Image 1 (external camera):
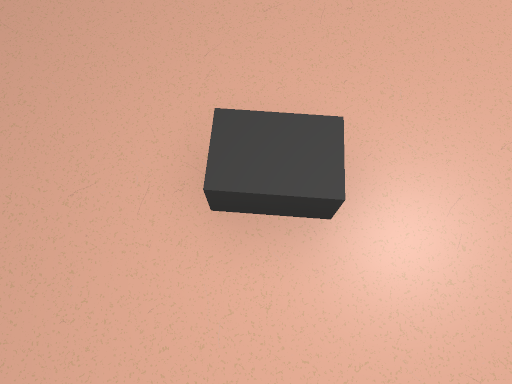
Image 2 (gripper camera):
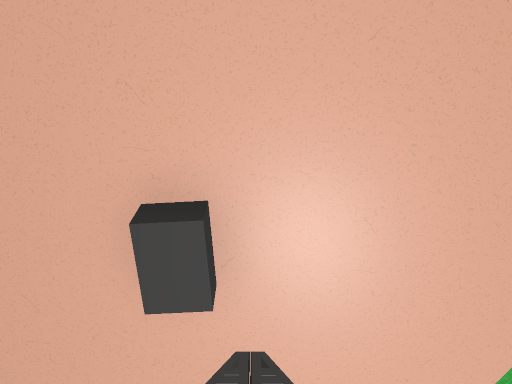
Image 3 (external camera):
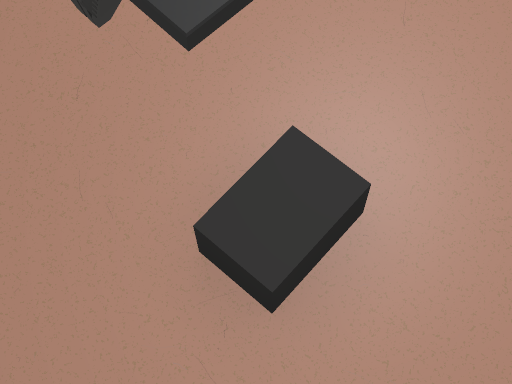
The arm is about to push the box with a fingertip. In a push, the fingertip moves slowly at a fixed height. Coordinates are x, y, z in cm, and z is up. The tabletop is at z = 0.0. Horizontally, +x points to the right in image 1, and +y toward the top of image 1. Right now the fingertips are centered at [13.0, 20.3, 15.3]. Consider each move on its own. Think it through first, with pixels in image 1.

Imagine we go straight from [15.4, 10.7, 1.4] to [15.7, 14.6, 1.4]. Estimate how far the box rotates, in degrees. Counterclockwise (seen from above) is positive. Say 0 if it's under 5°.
Center of mass: [274, 165]
Path: [269, 237] to [273, 168]
The line of the push goes through the center of mass.
That leaves almost no lever to turn it.
Answer: 0

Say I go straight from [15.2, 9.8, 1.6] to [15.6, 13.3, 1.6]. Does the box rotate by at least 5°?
Center of mass: [274, 165]
Path: [265, 253] to [271, 188]
The line of the push goes through the center of mass.
That leaves almost no lever to turn it.
Answer: No.

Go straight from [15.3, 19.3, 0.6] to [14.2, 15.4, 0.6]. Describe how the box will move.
Center of mass: [274, 165]
Path: [263, 105] to [245, 160]
Looking along the push, its line passes 1.8 cm right of the center of mass.
Pushing on the right turns it counterclockwise.
Answer: It slides, and turns counterclockwise by about 40° (seen from above).
